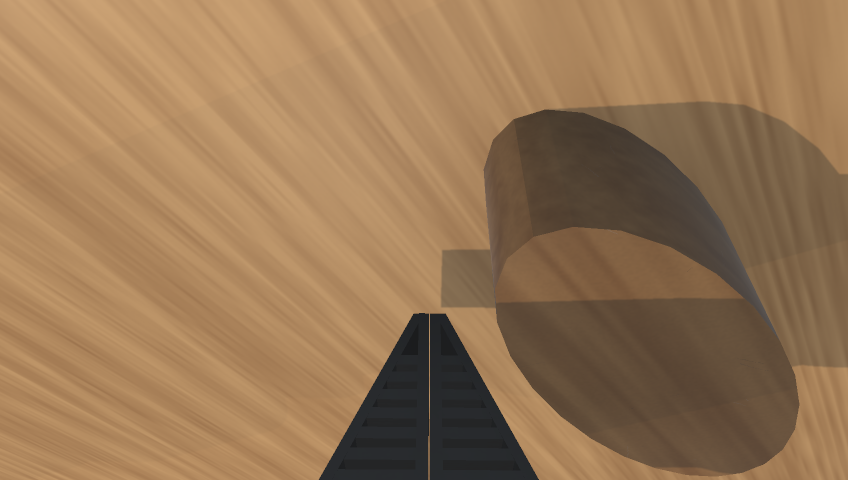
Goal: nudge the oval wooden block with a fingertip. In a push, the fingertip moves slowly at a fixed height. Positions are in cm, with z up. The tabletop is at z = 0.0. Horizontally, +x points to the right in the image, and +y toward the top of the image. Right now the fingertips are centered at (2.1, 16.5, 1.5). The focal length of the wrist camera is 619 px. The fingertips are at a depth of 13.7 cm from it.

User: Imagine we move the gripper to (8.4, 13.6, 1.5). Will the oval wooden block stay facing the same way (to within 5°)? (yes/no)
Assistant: no

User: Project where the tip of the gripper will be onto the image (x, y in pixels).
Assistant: (676, 404)

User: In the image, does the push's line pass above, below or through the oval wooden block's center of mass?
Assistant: Below it
